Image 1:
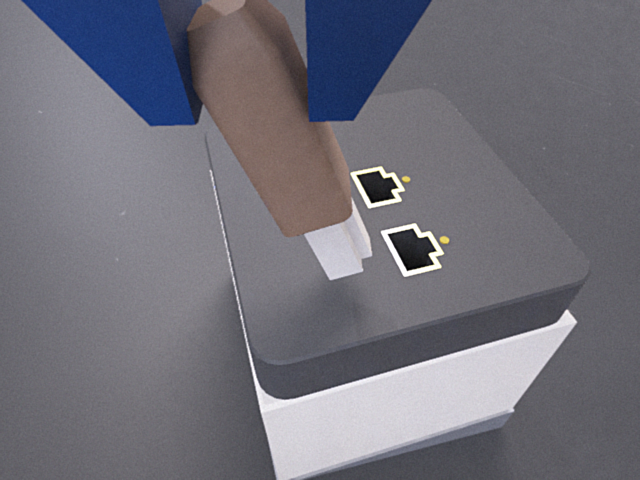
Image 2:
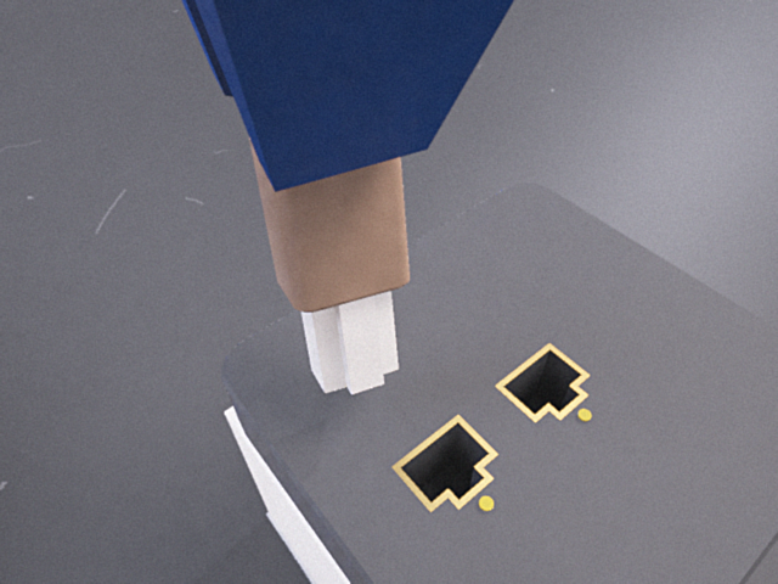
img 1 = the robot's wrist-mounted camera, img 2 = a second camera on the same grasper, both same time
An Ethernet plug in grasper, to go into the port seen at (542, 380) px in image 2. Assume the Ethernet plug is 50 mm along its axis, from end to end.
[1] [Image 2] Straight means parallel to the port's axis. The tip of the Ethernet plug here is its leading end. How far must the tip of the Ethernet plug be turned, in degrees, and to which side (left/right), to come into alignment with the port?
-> 8.1 degrees, left

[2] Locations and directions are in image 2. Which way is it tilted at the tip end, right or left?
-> right

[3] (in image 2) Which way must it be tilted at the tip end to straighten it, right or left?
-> left

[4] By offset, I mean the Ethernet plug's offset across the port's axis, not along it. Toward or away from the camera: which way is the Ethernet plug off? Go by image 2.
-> Toward the camera

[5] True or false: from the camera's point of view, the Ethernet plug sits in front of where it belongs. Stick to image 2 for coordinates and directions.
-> True

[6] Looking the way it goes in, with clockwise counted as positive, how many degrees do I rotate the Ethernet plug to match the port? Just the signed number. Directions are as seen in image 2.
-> -14.5

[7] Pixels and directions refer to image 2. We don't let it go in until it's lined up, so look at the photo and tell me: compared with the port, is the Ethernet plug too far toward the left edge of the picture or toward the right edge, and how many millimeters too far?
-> Toward the left edge, 29.5 mm

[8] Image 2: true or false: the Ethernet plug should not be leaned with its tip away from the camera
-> false

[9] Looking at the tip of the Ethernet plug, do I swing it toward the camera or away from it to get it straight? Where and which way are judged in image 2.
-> Away
